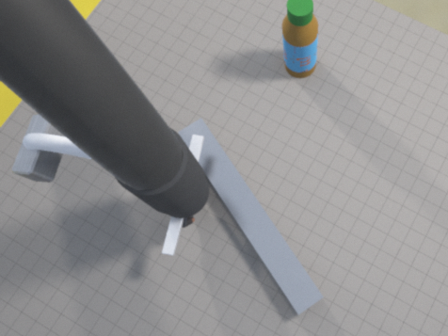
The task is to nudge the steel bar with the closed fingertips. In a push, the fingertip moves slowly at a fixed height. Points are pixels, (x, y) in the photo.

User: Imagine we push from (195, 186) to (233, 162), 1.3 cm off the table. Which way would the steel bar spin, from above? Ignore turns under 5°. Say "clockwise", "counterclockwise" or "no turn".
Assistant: clockwise
